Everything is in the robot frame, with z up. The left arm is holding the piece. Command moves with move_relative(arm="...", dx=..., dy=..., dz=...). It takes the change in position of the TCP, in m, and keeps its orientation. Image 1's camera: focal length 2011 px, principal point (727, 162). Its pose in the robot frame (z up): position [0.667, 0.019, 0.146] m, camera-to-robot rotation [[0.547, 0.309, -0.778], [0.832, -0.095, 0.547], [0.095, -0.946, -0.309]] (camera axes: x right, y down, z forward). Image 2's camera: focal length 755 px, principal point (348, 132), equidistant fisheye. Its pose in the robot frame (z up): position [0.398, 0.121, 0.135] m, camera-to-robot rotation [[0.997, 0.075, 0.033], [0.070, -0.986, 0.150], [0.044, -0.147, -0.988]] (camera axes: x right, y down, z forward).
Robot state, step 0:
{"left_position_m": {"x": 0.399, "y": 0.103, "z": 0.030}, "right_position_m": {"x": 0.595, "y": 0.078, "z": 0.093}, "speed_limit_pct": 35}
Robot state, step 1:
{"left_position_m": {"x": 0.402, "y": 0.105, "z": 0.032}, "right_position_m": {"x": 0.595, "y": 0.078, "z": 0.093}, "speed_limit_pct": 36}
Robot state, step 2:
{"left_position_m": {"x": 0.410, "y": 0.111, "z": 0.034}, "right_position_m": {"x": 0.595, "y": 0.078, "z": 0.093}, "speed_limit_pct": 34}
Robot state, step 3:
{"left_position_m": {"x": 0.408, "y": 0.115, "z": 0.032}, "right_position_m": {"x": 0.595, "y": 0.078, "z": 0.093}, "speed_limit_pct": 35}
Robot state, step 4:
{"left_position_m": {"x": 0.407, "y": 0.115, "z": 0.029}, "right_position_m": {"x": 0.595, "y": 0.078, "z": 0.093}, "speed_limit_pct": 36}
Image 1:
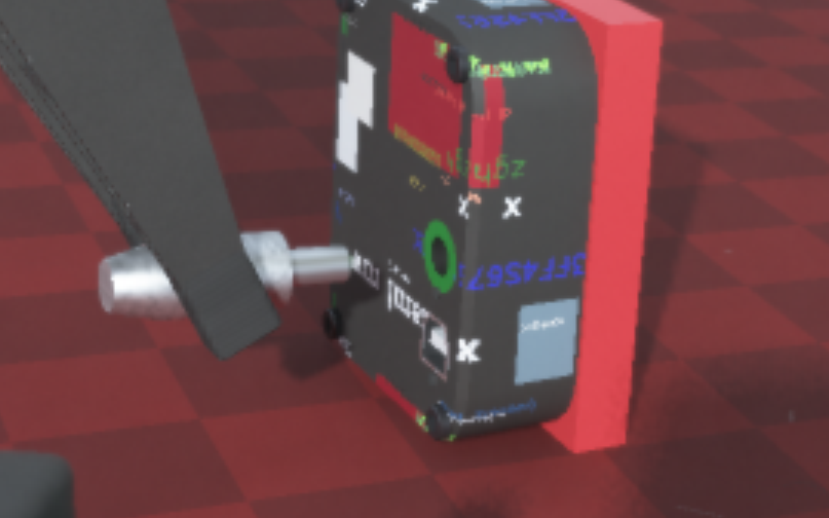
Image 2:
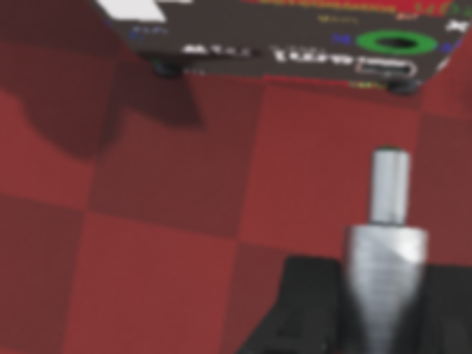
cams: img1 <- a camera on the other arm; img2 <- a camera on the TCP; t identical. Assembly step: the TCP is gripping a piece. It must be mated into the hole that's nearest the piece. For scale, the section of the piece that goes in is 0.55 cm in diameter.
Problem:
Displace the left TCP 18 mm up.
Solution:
move_relative(arm="left", dx=0.000, dy=0.000, dz=0.018)

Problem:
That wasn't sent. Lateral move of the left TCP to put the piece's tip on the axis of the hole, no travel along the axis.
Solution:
move_relative(arm="left", dx=0.000, dy=0.000, dz=-0.001)
